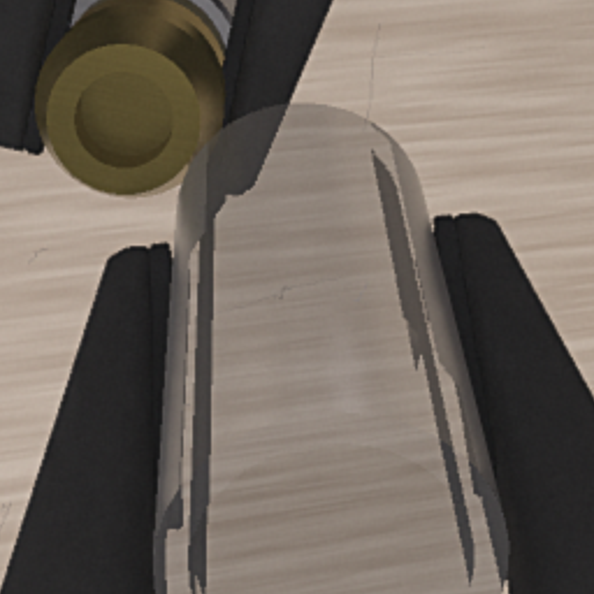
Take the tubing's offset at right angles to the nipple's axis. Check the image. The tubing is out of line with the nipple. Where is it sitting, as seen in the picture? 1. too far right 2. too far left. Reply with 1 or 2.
1

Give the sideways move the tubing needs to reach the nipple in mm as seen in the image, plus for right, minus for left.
-14 mm

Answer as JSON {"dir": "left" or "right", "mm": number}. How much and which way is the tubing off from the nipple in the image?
{"dir": "right", "mm": 14}

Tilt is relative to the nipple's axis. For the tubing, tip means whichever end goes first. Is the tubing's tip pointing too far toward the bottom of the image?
No

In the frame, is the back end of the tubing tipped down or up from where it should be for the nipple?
down

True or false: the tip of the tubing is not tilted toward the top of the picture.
False

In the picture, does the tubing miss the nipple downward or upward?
It misses downward in the picture.
